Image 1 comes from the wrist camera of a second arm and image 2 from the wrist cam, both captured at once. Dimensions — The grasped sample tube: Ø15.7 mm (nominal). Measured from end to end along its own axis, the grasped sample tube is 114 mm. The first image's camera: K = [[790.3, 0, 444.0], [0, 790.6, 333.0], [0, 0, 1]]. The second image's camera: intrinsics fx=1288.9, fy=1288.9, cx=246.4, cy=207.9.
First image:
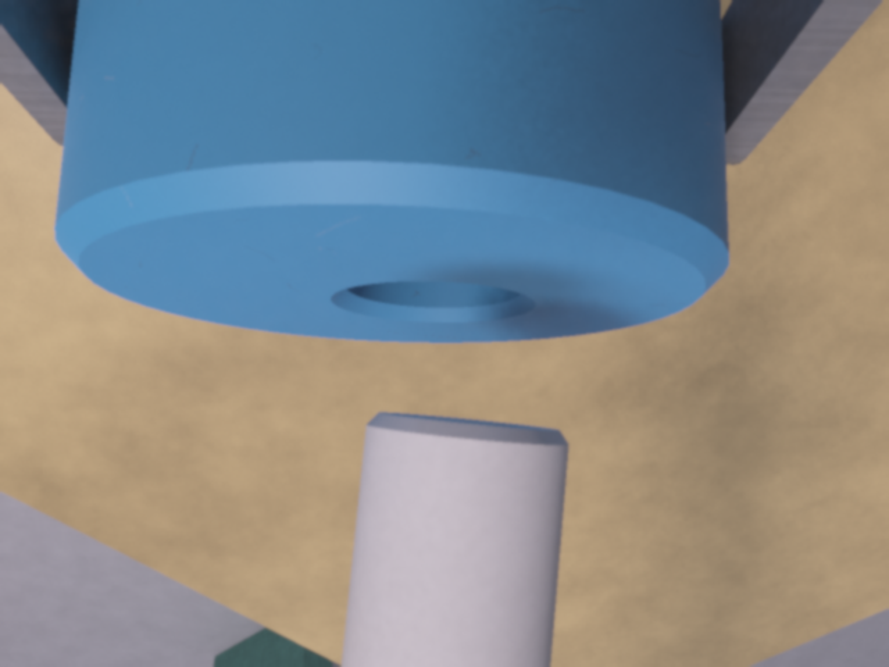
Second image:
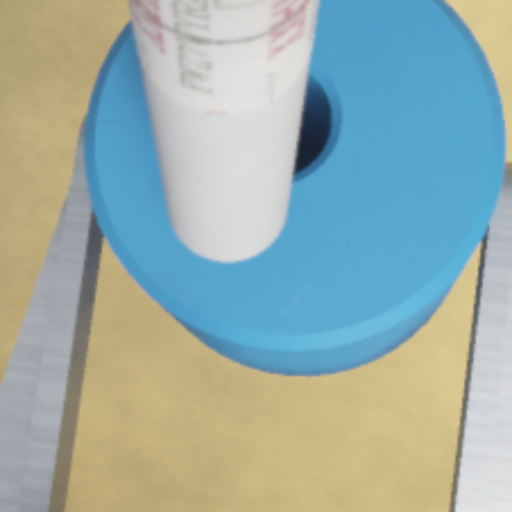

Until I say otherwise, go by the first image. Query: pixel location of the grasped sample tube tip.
(468, 421)
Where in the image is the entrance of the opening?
(433, 304)
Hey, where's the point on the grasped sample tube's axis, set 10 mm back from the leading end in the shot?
(456, 552)
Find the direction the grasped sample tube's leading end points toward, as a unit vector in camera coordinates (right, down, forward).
[0.10, -0.99, 0.08]
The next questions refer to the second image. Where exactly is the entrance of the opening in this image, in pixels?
(270, 117)
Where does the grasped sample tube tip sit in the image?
(227, 205)
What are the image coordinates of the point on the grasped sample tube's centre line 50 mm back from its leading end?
(224, 59)
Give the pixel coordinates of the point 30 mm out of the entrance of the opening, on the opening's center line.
(257, 49)
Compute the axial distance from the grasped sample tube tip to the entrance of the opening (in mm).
12.3 mm
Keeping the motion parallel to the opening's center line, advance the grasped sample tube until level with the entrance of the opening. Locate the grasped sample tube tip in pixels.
(235, 222)
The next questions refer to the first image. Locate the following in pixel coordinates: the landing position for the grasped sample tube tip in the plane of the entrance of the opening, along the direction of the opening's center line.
(471, 266)
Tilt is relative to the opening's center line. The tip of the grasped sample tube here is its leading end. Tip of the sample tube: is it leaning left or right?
Right.
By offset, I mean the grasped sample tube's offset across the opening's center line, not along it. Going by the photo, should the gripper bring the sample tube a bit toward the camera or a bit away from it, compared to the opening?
A bit away from the camera, 15.7 mm.
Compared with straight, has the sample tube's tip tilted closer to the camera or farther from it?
Closer to the camera.
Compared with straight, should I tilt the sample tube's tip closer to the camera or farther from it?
Farther from the camera.
